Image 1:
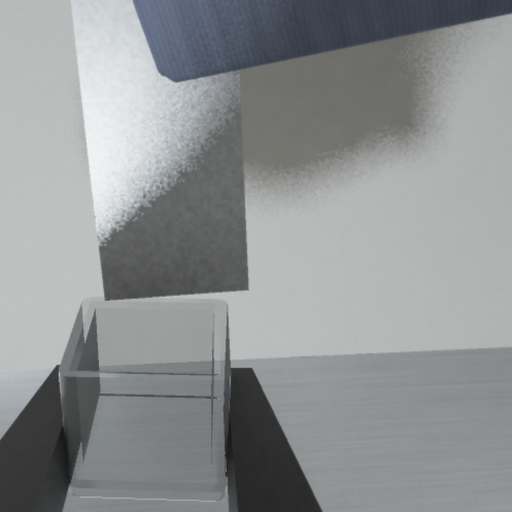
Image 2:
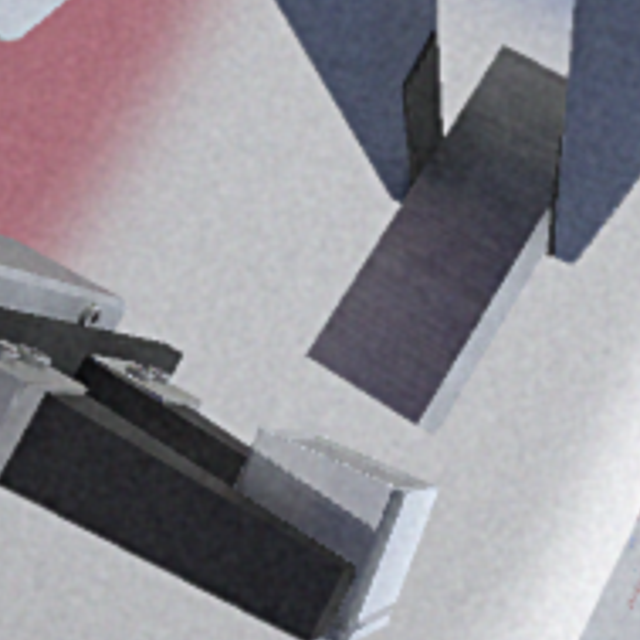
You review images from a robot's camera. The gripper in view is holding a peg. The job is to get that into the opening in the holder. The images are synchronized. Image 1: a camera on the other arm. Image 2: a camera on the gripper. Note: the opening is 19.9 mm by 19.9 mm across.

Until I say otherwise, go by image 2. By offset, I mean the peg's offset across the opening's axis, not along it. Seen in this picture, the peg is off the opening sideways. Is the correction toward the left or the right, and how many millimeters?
Toward the right, 0.7 mm
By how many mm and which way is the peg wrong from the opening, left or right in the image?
0.7 mm left
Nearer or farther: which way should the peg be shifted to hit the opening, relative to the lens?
Farther
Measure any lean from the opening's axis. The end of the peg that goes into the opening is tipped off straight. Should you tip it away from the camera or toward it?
away
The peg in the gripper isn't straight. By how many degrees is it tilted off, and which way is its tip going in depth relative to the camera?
2.1°, tip toward the camera
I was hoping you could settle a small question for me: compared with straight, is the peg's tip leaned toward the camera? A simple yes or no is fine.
Yes
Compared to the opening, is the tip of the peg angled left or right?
Left.
